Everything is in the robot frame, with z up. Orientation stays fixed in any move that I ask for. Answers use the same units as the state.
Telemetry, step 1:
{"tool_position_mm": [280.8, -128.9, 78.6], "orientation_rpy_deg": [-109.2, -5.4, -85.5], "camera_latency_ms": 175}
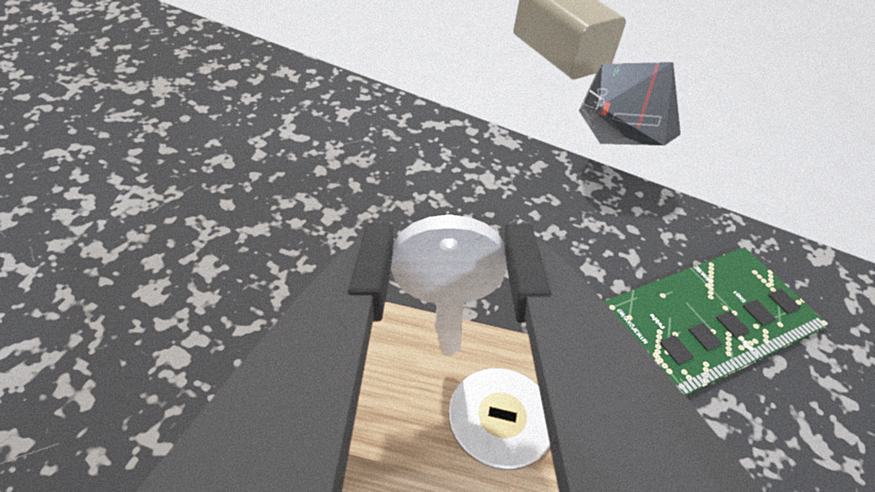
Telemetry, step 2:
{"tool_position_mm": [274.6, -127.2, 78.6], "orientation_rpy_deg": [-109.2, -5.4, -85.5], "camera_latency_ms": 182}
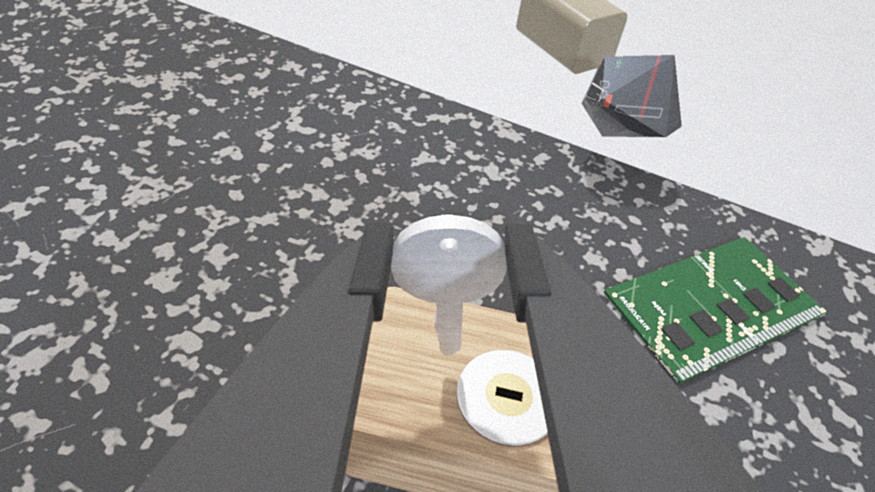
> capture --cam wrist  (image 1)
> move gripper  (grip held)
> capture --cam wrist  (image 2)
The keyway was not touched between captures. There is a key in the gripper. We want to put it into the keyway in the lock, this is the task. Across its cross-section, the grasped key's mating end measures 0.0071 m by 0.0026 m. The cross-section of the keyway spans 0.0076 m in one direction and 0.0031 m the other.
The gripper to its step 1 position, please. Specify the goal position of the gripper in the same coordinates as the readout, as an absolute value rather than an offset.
[280.8, -128.9, 78.6]

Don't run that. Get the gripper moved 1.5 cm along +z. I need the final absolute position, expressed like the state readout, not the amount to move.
[274.6, -127.2, 93.6]
